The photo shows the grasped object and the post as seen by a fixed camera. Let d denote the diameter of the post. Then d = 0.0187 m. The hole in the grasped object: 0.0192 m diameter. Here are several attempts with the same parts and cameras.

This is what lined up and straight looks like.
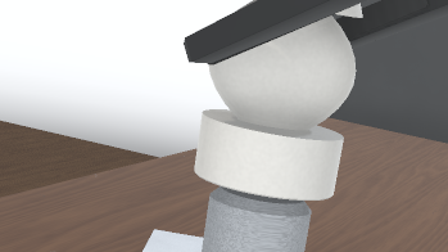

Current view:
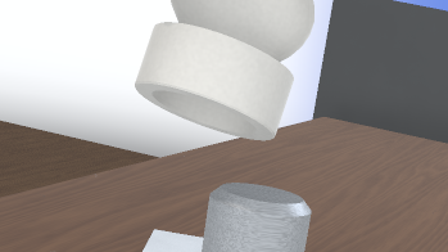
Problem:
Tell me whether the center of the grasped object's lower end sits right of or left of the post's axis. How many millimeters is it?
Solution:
12.1 mm left

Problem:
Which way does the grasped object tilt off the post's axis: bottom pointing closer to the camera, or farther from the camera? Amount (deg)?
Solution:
19° closer

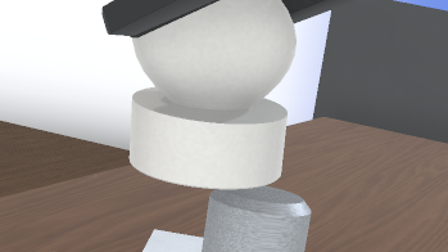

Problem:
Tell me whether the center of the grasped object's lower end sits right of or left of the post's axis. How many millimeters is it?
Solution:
10.4 mm left

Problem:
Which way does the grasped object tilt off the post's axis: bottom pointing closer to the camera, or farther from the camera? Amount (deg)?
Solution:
6° farther

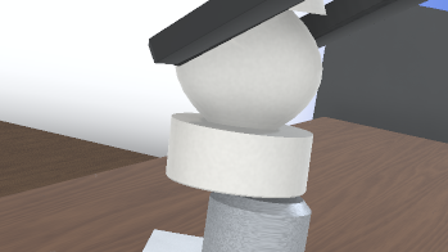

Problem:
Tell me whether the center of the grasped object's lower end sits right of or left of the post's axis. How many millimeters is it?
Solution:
5.0 mm left

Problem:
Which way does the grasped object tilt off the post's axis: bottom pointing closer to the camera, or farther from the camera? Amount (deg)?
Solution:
1° closer

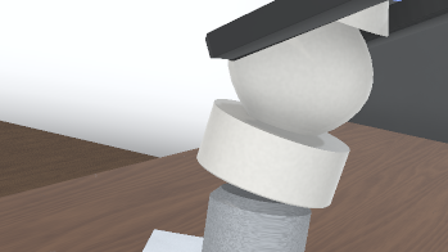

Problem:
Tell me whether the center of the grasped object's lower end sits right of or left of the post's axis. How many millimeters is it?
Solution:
0.1 mm left

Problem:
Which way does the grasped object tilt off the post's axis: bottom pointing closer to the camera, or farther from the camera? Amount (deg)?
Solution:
2° farther
